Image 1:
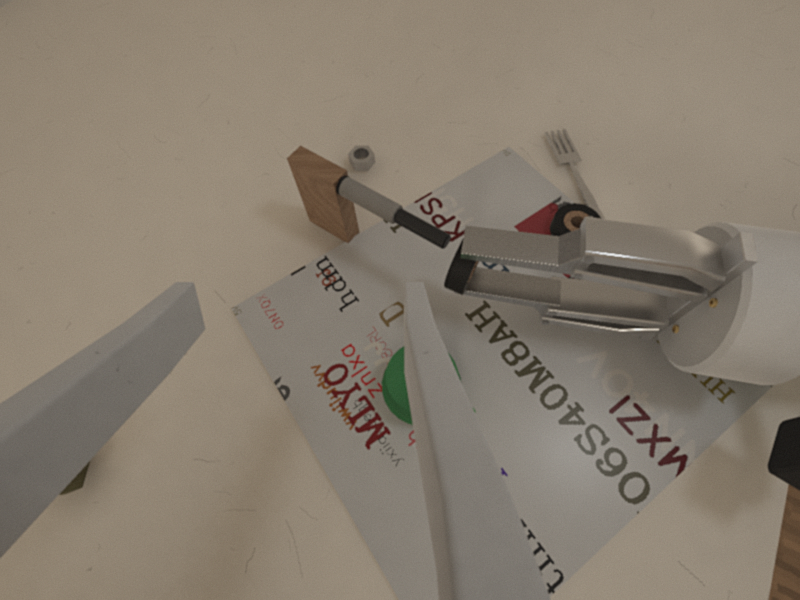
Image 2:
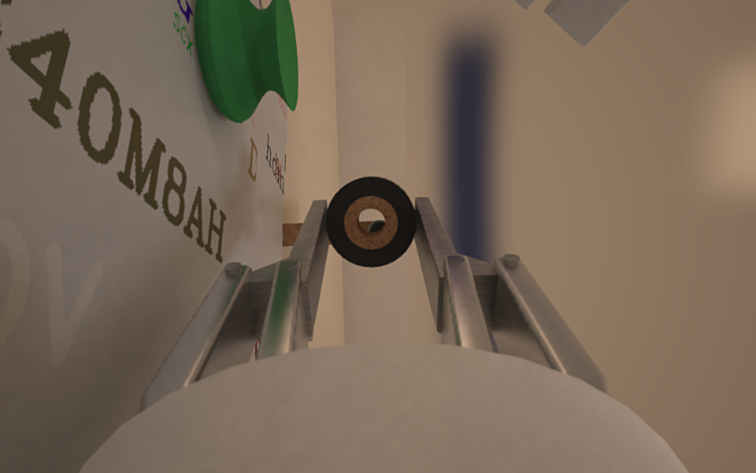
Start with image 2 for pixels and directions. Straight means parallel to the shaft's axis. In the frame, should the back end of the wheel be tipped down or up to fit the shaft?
up

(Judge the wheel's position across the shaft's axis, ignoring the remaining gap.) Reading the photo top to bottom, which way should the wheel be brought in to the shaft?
Toward the bottom

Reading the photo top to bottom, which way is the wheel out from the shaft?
Toward the top

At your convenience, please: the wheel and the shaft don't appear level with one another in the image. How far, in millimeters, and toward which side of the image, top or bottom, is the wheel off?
Toward the top, 5.4 mm

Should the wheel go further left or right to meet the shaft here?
right

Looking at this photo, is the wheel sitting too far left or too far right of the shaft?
It's sitting too far left.

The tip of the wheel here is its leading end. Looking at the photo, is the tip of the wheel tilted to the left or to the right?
To the right.
